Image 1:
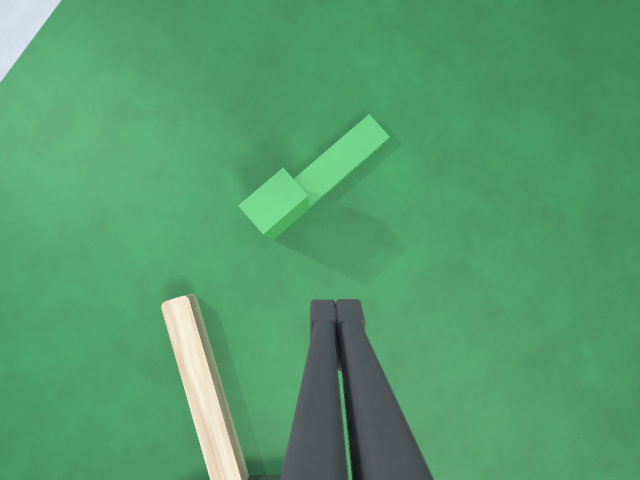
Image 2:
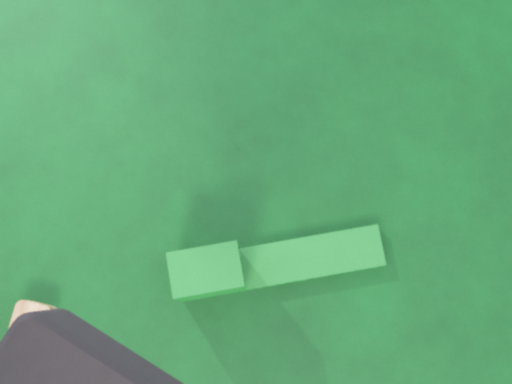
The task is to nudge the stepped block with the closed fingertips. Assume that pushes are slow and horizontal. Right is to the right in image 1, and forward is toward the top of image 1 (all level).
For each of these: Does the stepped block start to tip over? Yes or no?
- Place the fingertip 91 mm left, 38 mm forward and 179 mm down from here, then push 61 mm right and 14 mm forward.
No
